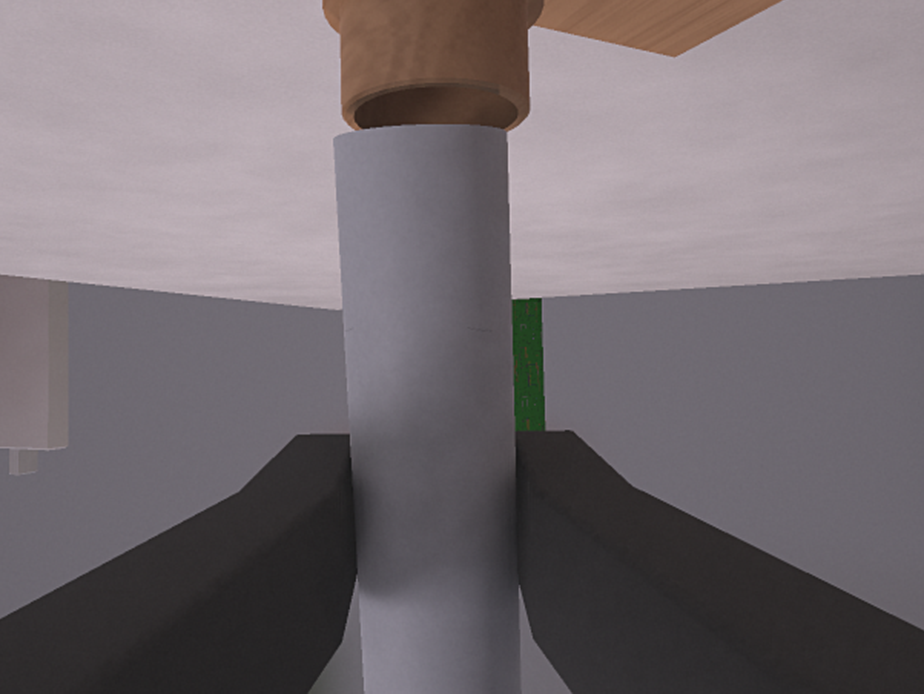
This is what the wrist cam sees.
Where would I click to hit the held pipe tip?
(420, 137)

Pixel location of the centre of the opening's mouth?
(435, 118)

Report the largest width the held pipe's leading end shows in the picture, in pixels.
174 px

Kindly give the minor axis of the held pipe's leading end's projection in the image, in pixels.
23 px

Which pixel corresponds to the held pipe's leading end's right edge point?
(506, 134)

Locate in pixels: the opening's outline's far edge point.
(435, 143)

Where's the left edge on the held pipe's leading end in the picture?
(334, 140)

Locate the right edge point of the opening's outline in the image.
(517, 116)

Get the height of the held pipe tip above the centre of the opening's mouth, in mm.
4 mm

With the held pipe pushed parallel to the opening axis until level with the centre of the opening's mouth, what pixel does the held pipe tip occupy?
(419, 98)

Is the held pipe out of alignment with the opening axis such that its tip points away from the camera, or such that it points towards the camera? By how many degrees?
Towards, 10°

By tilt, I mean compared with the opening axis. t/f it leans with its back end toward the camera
false

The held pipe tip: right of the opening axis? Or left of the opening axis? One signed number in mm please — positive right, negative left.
-2

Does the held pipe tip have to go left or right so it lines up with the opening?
Right

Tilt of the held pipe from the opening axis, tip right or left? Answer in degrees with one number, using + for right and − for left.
-1

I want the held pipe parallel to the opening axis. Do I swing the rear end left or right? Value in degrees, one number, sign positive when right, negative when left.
-1

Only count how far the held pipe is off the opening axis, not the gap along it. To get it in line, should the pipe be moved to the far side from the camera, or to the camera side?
To the far side from the camera, 6 mm.

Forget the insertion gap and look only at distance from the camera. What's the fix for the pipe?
Move it away from the camera.
